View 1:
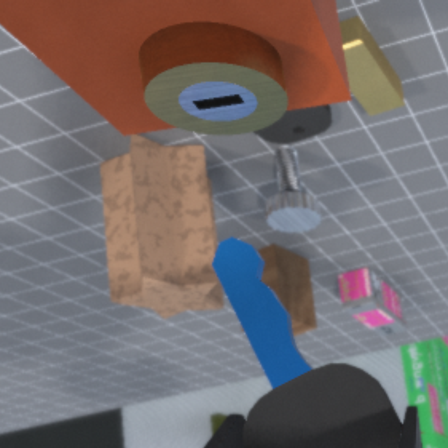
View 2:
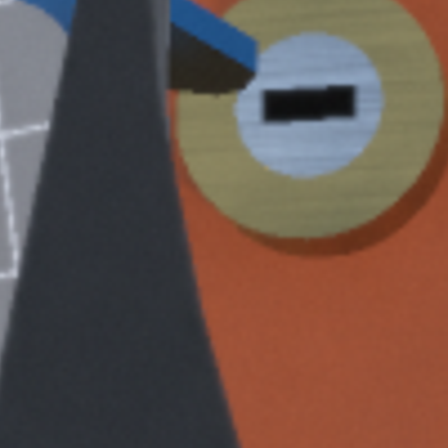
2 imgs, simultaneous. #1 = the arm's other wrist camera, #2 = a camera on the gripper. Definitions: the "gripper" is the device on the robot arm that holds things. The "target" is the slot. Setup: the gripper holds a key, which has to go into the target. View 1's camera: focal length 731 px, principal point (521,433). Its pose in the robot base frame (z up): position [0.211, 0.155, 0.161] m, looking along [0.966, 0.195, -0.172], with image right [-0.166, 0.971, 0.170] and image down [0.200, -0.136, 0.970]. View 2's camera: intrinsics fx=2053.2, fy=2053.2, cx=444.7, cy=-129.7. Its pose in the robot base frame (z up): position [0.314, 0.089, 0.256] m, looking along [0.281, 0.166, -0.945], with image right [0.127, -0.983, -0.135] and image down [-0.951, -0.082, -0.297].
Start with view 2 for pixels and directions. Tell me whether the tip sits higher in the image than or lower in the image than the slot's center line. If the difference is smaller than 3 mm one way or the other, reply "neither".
lower
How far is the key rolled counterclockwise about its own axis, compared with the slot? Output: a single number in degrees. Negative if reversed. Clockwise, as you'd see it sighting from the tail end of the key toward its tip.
1
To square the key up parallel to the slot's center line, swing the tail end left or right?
right
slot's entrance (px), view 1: (218,102)
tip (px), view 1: (228,242)
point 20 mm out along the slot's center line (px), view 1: (233,199)
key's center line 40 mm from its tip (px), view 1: (323,435)
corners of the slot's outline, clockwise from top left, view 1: (191,101), (238,93), (244,102), (199,109)
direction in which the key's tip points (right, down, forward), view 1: [-0.45, -0.89, 0.03]
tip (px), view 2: (230,77)
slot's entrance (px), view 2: (309,104)
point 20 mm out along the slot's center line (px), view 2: (263,36)
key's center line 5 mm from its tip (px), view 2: (198,58)
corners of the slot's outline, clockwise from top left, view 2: (262,90), (355,84), (355,117), (262,124)
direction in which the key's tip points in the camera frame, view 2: [0.42, 0.38, 0.82]
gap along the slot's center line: 31.1 mm
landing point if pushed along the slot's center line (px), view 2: (306,178)
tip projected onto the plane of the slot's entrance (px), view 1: (204,81)
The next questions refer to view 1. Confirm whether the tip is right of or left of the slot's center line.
left
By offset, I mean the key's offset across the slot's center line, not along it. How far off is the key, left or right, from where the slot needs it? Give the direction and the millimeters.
2.0 mm left
